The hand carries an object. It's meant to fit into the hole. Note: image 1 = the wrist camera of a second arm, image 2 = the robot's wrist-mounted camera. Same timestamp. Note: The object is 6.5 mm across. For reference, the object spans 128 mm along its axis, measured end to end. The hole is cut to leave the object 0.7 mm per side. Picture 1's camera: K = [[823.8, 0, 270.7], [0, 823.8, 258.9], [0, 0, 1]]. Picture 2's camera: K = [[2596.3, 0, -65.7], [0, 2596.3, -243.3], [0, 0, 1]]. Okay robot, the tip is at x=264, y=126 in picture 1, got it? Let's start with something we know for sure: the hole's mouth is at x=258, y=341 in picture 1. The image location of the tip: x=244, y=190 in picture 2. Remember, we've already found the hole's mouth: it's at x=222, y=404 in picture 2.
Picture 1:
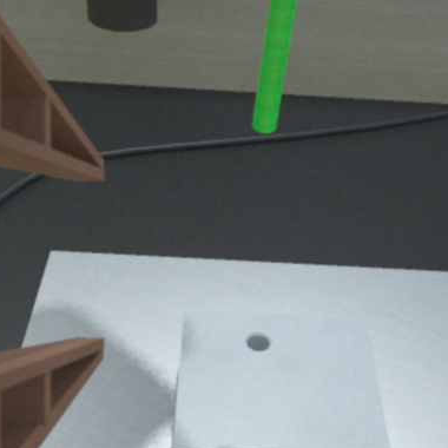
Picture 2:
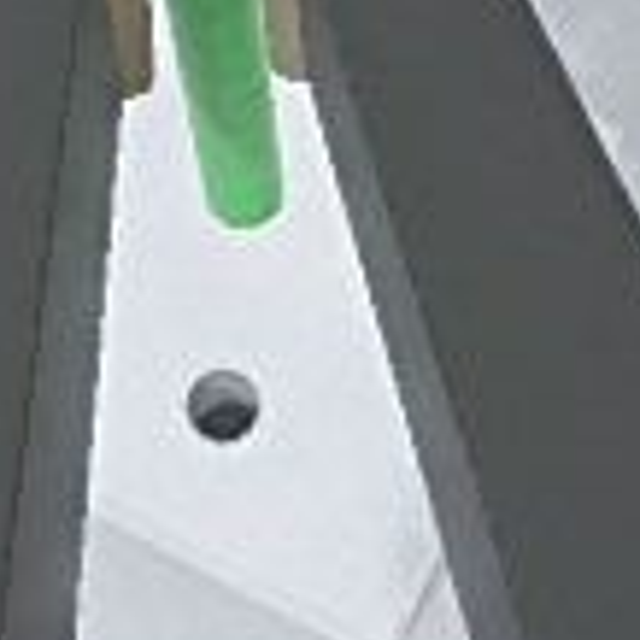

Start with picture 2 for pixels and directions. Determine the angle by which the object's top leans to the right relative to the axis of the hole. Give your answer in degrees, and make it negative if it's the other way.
-0.5
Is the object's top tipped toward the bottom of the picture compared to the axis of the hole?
no
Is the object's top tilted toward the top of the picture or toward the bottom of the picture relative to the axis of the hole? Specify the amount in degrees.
up, 4.5 deg
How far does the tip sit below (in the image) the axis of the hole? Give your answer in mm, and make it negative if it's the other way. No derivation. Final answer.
-0.2
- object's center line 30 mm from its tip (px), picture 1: x=279, y=23
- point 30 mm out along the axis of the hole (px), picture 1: x=266, y=271
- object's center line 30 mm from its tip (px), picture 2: x=219, y=38
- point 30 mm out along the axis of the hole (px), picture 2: x=206, y=342
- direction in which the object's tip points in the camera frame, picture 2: [0.16, 0.49, 0.86]
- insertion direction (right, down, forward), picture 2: [0.15, 0.42, 0.89]
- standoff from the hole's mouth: 82.4 mm
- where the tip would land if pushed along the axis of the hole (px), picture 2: x=279, y=400
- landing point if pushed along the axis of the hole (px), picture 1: x=243, y=347
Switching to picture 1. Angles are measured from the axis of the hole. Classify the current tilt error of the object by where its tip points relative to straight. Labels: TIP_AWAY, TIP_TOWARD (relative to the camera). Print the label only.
TIP_AWAY
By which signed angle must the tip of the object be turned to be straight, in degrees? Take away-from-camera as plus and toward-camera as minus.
-3.5°
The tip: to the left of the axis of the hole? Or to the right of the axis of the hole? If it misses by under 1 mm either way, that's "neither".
left
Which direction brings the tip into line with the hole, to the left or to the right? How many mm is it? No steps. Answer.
right, 4.9 mm
